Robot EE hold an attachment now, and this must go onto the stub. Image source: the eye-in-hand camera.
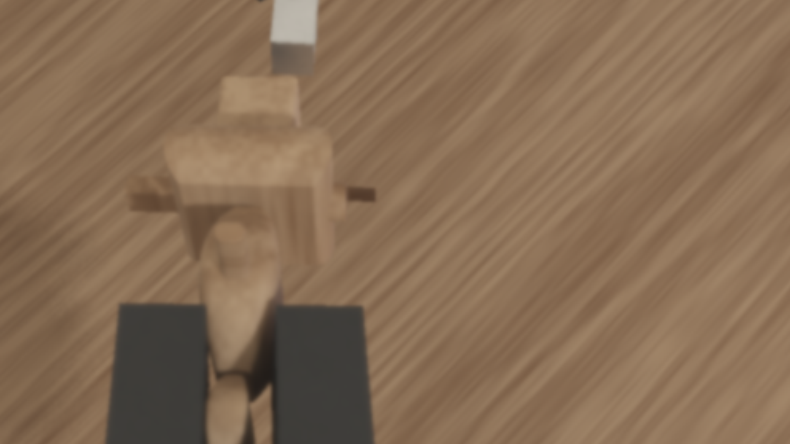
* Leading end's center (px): (262, 104)
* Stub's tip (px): (292, 59)
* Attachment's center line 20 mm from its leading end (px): (251, 222)
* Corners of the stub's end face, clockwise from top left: (270, 41), (314, 43), (313, 76), (271, 73)
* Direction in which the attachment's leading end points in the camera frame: [0.09, -0.74, 0.66]
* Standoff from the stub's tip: 4.6 mm
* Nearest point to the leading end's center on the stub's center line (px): (290, 86)
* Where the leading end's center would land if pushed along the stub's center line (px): (265, 78)

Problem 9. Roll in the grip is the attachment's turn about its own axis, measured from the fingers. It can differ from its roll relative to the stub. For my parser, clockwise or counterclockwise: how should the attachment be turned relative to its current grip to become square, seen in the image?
clockwise

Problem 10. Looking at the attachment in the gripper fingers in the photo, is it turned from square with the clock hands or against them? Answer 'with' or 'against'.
against

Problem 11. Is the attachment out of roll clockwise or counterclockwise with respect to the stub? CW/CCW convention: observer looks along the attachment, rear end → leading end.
Counterclockwise

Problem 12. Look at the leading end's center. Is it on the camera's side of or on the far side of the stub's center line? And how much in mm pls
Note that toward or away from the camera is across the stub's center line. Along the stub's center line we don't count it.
5.7 mm to the far side

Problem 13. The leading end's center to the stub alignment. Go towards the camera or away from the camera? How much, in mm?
5.7 mm towards

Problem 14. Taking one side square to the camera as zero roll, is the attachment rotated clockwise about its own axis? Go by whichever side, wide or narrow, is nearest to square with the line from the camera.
No

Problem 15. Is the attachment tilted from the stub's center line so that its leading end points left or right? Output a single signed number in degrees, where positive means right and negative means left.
0

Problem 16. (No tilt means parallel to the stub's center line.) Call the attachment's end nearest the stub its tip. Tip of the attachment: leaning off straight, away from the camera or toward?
Away

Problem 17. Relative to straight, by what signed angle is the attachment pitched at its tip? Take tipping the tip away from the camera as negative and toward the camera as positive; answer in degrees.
-9°
